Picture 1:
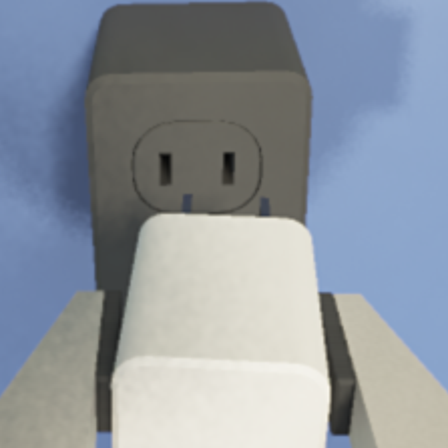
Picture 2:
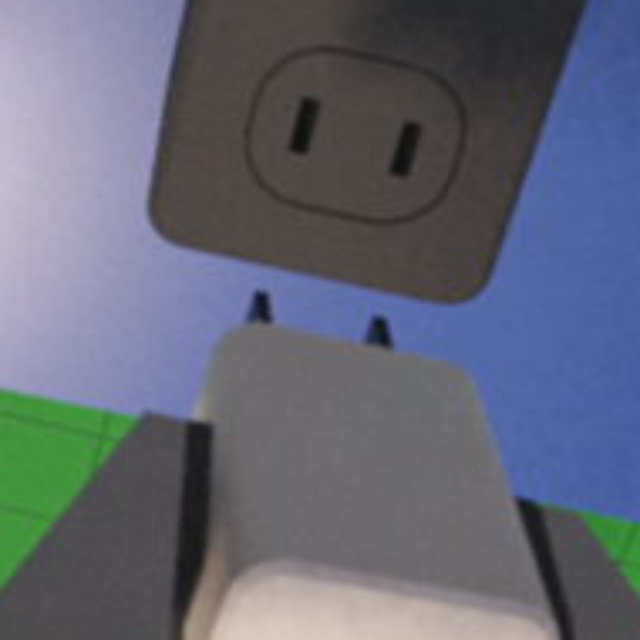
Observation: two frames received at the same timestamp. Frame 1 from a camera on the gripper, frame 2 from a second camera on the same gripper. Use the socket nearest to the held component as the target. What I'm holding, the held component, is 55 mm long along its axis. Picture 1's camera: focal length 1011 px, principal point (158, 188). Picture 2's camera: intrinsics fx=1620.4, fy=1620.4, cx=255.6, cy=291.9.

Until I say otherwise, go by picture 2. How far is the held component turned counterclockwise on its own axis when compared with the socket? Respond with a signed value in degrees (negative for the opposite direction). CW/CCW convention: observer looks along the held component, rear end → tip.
-2
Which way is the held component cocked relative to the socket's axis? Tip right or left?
Left
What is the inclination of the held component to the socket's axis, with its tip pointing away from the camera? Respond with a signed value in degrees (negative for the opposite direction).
-1
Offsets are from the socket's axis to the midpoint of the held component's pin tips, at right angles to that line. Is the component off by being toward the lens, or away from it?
Away from the lens, 7 mm.
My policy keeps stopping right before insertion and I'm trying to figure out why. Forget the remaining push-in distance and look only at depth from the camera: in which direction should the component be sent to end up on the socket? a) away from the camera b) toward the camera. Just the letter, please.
b
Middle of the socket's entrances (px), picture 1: (197, 169)
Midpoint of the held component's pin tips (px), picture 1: (225, 211)
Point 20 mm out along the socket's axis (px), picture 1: (199, 216)
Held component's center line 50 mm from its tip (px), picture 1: (219, 402)
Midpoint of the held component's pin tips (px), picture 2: (312, 327)
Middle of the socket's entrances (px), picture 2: (355, 138)
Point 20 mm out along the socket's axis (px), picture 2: (363, 204)
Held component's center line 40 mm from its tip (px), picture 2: (353, 564)
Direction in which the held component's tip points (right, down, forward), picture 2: [-0.05, -0.47, 0.88]
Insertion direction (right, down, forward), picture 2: [0.01, -0.45, 0.89]
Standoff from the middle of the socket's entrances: 35 mm
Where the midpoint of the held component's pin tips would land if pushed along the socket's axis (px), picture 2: (305, 195)
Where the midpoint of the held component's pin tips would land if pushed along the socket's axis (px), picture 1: (216, 129)
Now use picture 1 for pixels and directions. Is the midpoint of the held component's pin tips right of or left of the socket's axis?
Right
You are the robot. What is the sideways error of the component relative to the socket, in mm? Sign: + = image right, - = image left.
+5 mm
